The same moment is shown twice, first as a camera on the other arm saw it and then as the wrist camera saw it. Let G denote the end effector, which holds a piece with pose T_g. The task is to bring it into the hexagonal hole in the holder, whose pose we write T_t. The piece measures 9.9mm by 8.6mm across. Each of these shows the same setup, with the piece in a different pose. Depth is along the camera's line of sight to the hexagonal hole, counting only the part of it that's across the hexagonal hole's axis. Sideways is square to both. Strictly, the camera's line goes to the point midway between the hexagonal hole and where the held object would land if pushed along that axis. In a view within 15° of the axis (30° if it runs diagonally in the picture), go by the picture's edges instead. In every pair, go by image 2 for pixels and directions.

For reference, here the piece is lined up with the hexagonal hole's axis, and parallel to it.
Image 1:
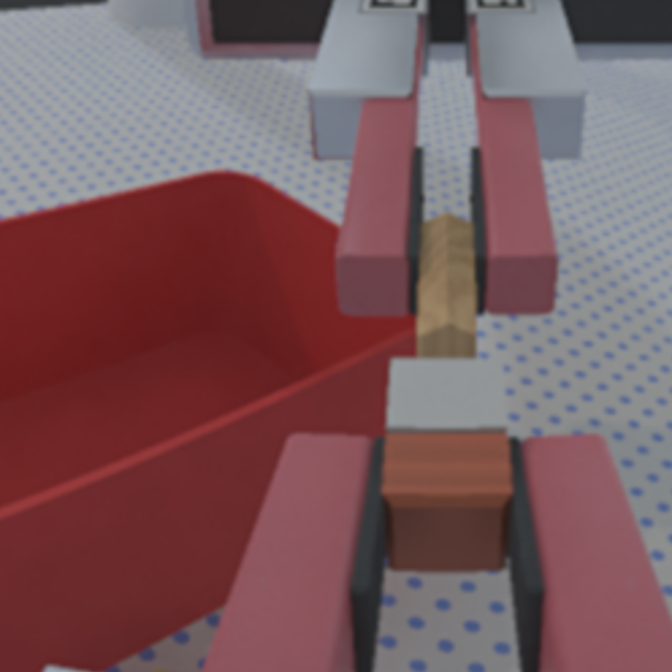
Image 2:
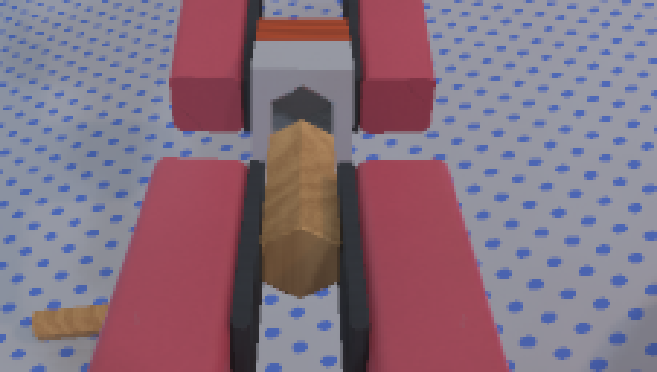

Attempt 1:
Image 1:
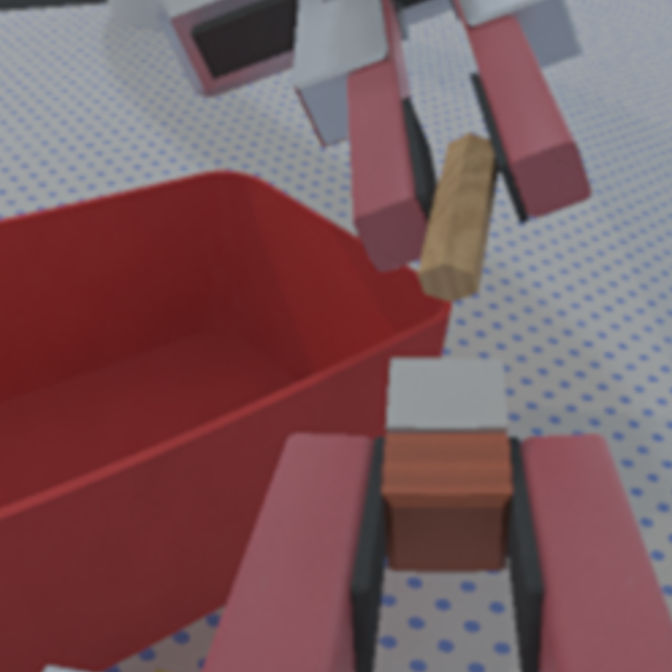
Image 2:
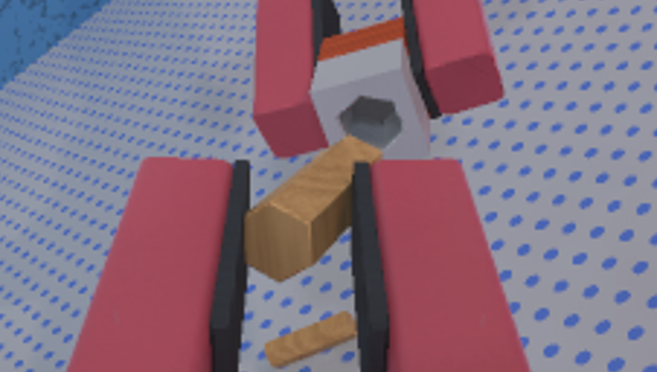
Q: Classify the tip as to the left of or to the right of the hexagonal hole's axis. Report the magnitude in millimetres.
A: 1.7 mm left
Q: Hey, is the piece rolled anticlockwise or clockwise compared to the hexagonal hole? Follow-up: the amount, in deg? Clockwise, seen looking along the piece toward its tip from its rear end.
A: 10 degrees clockwise
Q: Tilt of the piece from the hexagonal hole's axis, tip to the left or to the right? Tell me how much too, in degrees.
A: 14 degrees right
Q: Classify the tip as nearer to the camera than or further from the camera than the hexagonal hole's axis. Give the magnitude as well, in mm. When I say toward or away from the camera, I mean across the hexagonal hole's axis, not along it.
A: 3.5 mm nearer
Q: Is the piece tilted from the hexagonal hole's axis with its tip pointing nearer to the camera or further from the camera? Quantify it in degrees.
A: 10 degrees further

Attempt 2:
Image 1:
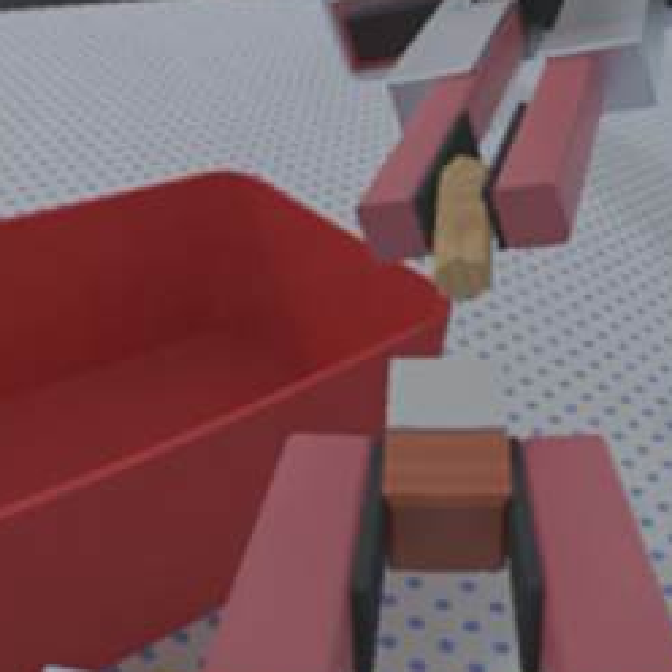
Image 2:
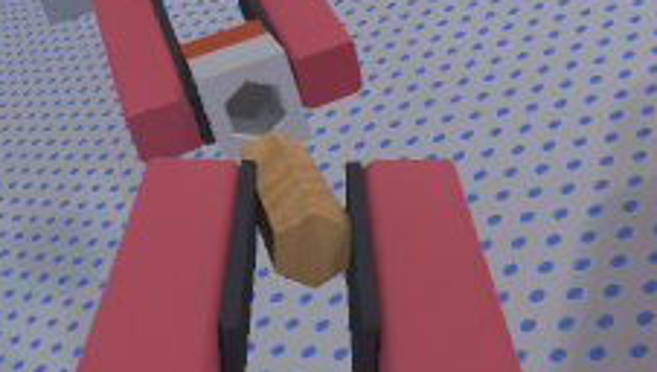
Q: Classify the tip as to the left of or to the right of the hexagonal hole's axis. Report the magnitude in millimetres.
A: 2.0 mm left
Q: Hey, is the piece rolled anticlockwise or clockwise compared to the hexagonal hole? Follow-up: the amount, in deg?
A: 17 degrees clockwise
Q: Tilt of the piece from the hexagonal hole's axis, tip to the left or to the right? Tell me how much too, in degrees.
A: 2 degrees right
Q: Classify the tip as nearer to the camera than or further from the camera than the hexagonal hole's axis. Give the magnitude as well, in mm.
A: 2.0 mm nearer
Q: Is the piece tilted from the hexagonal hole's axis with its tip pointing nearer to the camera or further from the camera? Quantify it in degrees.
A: 3 degrees further

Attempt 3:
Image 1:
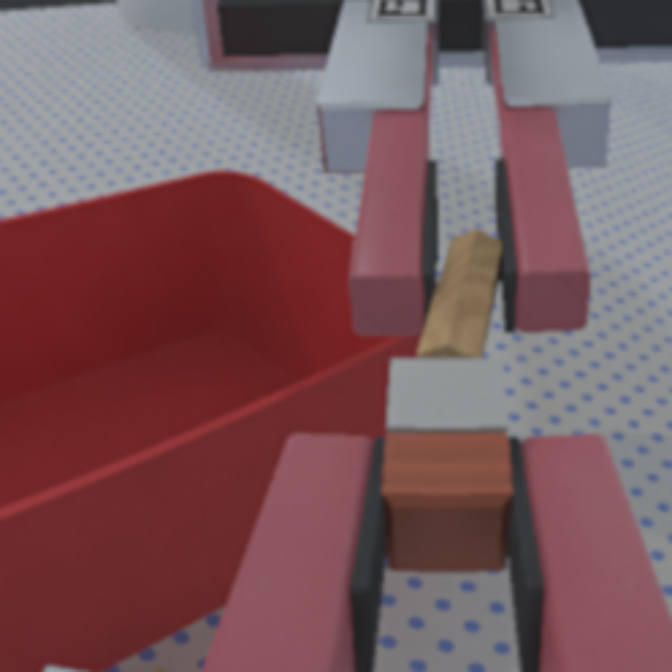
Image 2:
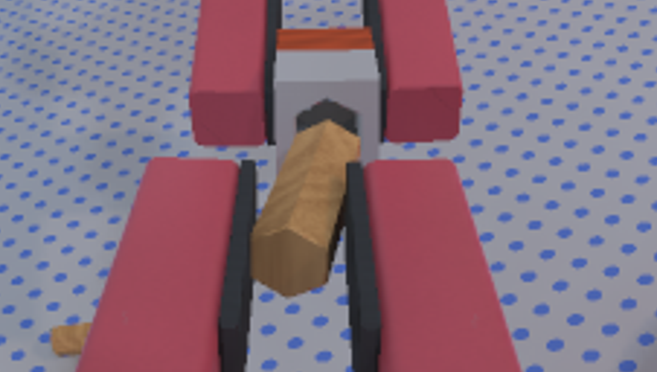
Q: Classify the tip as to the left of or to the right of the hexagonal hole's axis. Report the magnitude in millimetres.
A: 0.1 mm left
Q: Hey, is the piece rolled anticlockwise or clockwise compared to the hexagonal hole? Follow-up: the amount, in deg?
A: 1 degree clockwise
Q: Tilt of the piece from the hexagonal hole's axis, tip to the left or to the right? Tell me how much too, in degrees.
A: 10 degrees right
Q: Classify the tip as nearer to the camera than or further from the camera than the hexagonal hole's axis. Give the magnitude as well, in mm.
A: 0.0 mm
